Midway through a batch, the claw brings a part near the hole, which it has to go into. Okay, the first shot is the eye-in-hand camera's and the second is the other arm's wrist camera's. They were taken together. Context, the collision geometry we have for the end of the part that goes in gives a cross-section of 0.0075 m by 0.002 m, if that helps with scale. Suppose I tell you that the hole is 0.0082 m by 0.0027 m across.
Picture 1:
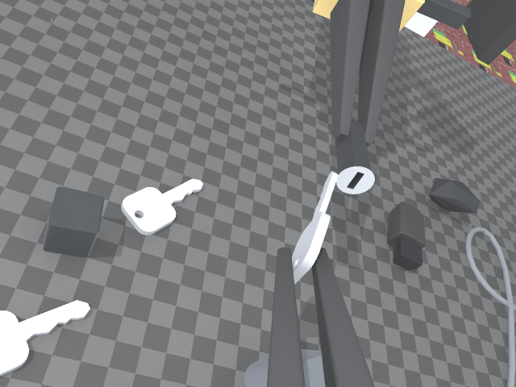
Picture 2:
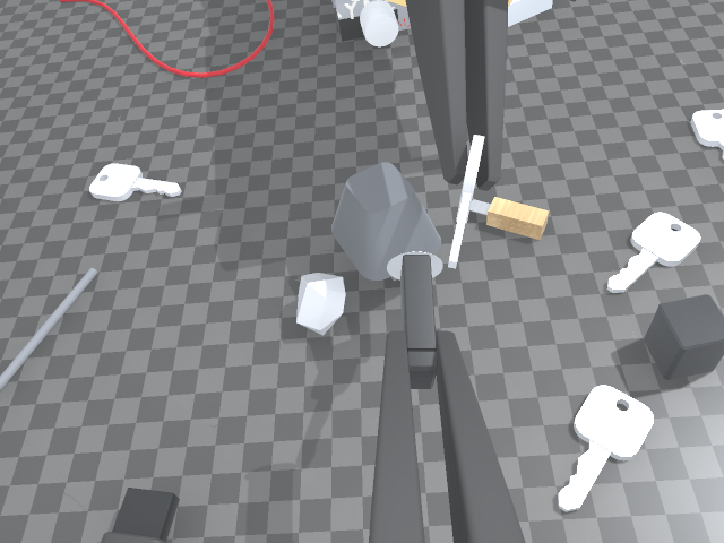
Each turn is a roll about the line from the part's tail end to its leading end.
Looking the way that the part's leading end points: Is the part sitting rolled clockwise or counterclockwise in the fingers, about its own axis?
clockwise
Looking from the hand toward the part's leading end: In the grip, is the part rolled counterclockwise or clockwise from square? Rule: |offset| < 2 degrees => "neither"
clockwise
